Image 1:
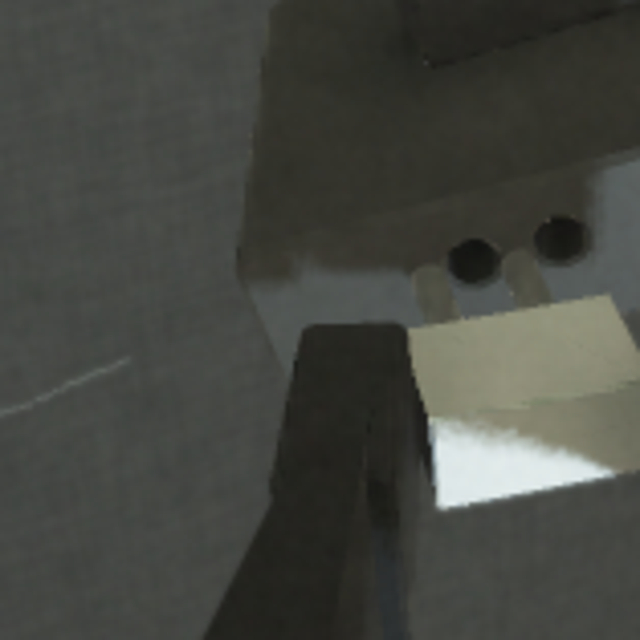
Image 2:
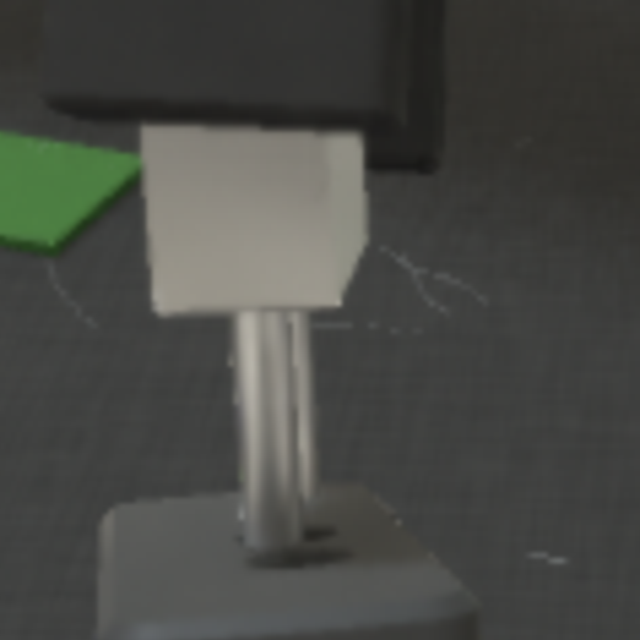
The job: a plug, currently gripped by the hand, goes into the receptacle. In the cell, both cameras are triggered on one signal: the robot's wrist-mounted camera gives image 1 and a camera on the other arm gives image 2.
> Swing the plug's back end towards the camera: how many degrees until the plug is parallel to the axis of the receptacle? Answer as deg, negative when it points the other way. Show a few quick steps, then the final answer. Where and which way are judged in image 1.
If it were straight, the plug would be seen about 36° from end-on
It's seen about 35° from end-on
Its back end leans 36 - 35 = 1° towards the camera, so its tip points away from the camera
So: -1
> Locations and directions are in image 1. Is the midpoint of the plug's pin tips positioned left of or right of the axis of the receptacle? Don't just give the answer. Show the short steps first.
Tip at (473, 272), receptacle at (516, 253)
Gap along the axis ≈ 1.1 mm
Pushed straight in, it lands at (472, 265)
Its miss has a component of 45.5 px left
Scale that way ≈ 11.36 px/mm
Offset = 45.5 / 11.36 = 4.0 mm
So: left
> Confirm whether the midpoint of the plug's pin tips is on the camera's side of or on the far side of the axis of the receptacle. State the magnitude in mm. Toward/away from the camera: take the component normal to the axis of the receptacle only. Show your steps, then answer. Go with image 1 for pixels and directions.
Image 1: tip at (473, 272), receptacle at (516, 253)
Image 2: tip at (283, 515), receptacle at (292, 546)
Let g be the gap along the axis, d the offset away from image 1's camera, and s the offset to the right in image 1
s ≈ -4.0 mm
In image 1 it looks 1.1 mm out along the axis: 0.58 g + 0.82 d + 0.02 s = 1.1
In image 2 it looks 1.7 mm out along the axis: 0.99 g + 0.01 d - 0.15 s = 1.7
Solving: g = 1.1 mm, d = 0.7 mm
So: 0.7 mm to the far side
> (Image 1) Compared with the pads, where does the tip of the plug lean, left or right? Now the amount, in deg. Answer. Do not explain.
13° left
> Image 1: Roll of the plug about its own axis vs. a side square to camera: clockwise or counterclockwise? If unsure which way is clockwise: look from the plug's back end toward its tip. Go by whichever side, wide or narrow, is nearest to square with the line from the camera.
clockwise
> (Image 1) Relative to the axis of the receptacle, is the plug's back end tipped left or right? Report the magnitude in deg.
9° right
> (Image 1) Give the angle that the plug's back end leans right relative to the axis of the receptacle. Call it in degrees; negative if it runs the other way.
9
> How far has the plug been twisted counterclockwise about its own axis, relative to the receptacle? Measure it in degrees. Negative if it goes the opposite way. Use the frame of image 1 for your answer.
-12
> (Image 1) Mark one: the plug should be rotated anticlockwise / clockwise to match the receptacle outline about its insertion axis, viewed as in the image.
anticlockwise
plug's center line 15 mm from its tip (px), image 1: (513, 370)
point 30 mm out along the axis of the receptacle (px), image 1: (548, 484)
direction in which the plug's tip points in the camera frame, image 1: [-0.22, -0.39, 0.89]
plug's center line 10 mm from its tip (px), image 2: (271, 332)
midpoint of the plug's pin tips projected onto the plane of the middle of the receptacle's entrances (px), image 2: (285, 535)
